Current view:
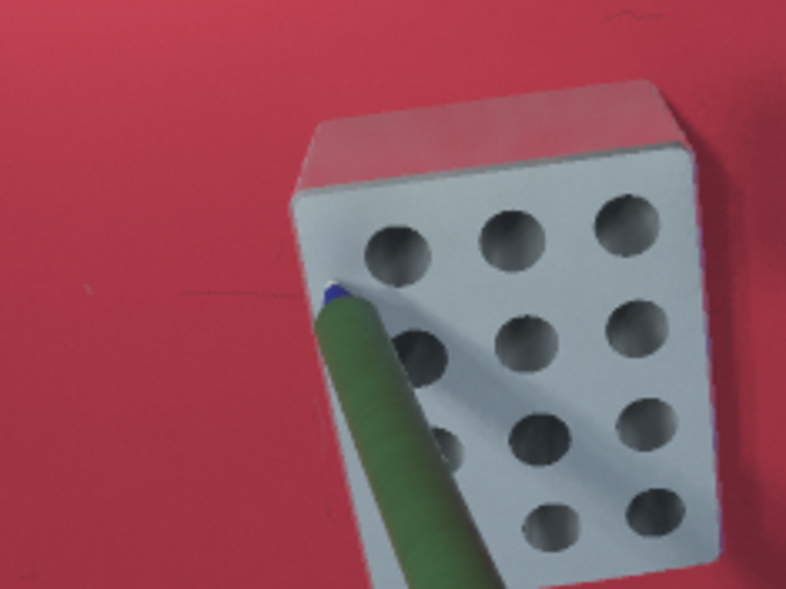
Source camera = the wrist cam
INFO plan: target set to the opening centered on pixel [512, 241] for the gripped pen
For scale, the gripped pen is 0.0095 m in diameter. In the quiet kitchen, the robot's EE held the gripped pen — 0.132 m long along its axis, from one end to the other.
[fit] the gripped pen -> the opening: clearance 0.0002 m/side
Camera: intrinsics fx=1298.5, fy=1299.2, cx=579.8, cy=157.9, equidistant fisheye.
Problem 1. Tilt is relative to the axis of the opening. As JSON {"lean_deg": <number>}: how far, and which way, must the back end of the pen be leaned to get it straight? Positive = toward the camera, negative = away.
{"lean_deg": 4}

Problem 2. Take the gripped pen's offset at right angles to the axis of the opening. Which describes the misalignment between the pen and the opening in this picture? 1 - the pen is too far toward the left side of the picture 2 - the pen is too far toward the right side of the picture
1

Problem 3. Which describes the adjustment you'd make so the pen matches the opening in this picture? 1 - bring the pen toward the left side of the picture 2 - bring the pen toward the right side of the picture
2

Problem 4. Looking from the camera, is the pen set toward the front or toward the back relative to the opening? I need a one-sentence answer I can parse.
It is set toward the back.

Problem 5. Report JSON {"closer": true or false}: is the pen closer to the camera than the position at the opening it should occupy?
{"closer": false}

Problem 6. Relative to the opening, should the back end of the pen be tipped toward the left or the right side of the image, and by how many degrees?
Toward the left side, 15 degrees

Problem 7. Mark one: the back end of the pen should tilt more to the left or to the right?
left
